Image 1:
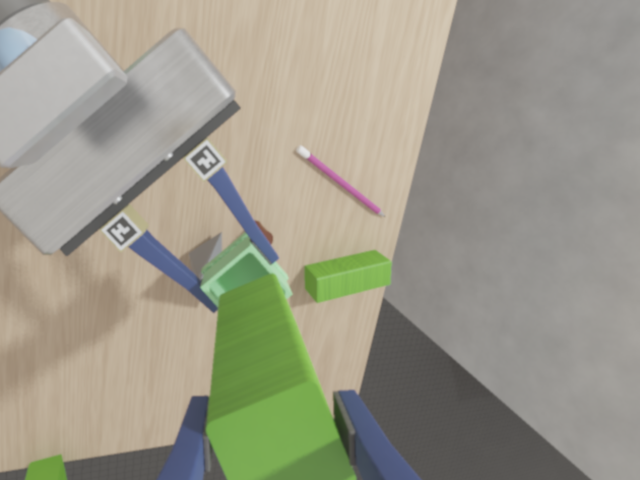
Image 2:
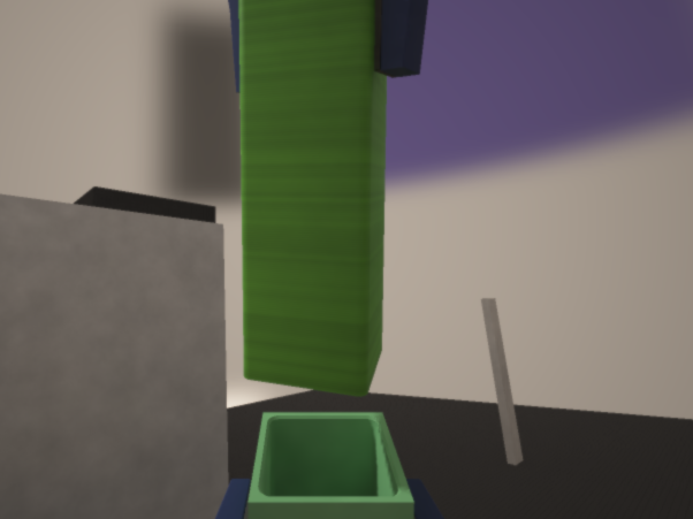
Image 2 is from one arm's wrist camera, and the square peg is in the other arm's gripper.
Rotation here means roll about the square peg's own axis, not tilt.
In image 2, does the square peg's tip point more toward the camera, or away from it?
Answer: away
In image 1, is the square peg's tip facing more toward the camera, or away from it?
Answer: away
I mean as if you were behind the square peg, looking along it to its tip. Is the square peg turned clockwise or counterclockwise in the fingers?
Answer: counterclockwise
